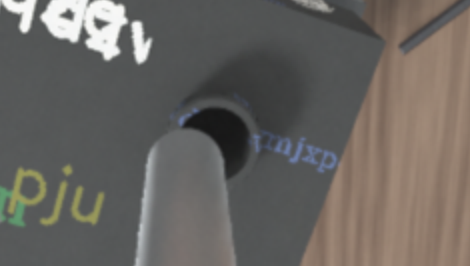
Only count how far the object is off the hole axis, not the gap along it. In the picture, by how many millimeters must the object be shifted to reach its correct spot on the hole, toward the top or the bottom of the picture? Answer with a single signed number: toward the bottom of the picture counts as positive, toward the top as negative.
+1.1 mm
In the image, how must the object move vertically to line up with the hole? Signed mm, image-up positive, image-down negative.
-1.1 mm
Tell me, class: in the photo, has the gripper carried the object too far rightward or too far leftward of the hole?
It has carried it too far leftward.
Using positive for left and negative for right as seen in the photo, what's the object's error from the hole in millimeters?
+3.9 mm
